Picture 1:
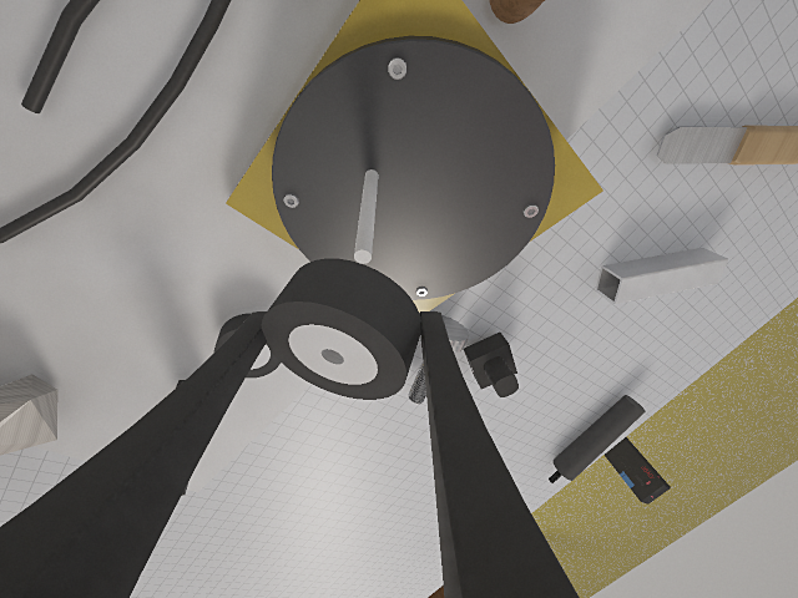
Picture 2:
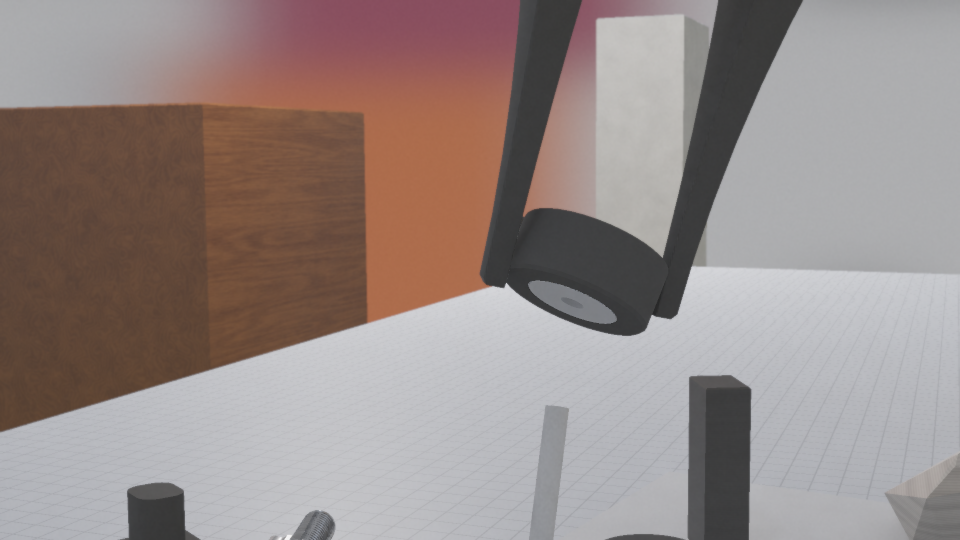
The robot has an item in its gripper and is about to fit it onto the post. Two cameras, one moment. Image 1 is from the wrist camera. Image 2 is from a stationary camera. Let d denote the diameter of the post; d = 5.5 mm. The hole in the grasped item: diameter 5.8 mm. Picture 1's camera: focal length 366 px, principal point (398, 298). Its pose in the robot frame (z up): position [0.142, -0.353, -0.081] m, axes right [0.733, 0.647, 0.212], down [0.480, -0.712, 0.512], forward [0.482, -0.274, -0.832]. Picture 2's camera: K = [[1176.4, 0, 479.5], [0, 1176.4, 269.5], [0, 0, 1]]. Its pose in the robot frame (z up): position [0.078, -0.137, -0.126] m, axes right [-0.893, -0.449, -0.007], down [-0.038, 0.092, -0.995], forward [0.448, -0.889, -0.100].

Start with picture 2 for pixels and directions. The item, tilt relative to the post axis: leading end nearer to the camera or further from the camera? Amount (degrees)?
nearer, 7 degrees
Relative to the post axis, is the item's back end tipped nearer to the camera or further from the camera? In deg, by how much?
further, 7 degrees
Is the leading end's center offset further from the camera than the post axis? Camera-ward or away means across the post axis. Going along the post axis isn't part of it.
no
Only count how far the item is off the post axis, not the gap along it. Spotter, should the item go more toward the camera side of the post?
No
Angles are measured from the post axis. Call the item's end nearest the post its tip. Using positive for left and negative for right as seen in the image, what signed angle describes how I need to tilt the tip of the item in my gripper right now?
-15°
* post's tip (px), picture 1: (362, 257)
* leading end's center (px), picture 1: (355, 311)
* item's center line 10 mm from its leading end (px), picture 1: (340, 340)
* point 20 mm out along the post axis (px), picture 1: (357, 302)
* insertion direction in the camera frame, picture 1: [0.00, -0.71, 0.71]
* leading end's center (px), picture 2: (572, 302)
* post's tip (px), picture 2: (557, 407)
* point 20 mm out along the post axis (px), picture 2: (567, 321)
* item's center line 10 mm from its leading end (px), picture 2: (587, 265)
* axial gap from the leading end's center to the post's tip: 24 mm
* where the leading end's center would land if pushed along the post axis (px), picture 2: (559, 406)
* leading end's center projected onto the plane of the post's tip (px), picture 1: (362, 253)
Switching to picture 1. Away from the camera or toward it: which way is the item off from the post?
toward
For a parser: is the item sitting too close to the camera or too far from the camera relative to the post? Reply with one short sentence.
It is too close to the camera.
